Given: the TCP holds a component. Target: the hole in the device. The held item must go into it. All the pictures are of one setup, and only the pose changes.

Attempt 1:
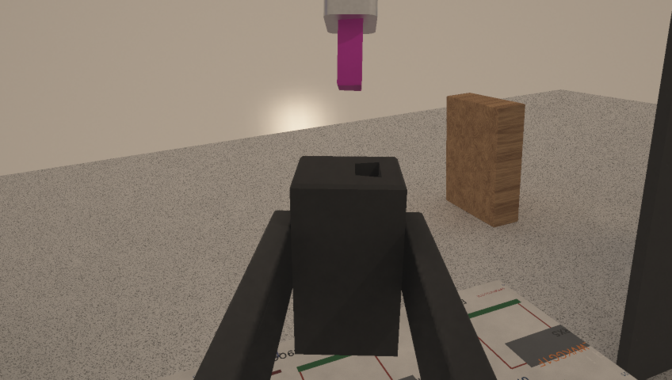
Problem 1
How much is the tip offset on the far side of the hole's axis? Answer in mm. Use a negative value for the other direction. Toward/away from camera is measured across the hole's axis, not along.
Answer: 4
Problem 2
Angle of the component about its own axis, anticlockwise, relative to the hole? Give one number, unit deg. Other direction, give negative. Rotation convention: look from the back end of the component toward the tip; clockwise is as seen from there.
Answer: -1
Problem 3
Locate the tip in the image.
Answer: [349, 88]
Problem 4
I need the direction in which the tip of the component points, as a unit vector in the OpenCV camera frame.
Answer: [-0.02, 1.00, 0.08]

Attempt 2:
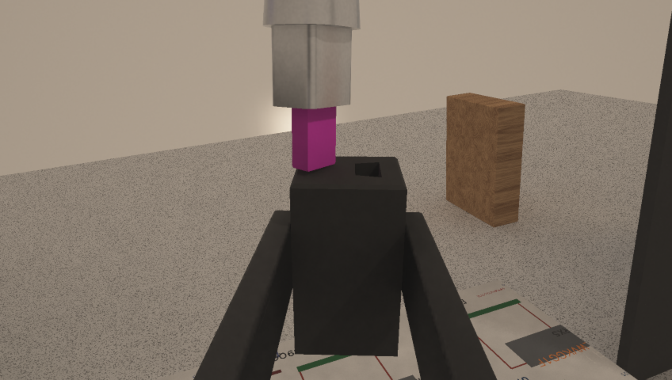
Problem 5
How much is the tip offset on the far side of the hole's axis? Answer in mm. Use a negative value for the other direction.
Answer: 0
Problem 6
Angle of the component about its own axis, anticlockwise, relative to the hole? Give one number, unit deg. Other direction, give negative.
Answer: -32
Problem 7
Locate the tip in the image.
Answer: [312, 166]
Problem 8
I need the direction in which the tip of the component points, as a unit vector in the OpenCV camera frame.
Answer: [-0.01, 0.97, 0.26]

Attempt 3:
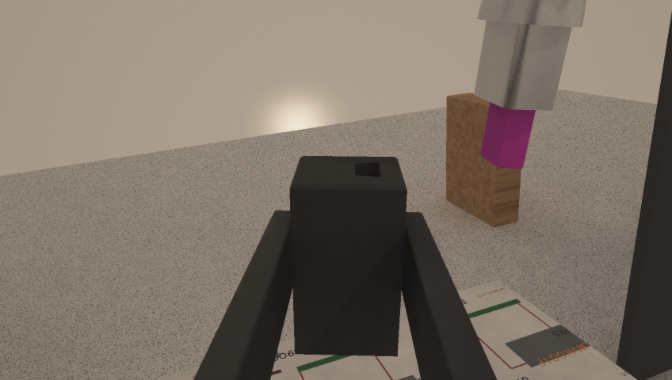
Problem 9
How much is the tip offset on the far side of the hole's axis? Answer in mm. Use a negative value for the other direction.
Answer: 7
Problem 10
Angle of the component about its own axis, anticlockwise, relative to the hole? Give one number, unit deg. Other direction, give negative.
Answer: 13
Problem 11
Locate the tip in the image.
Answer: [499, 161]
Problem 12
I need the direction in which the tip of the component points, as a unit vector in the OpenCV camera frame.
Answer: [-0.06, 0.93, 0.37]
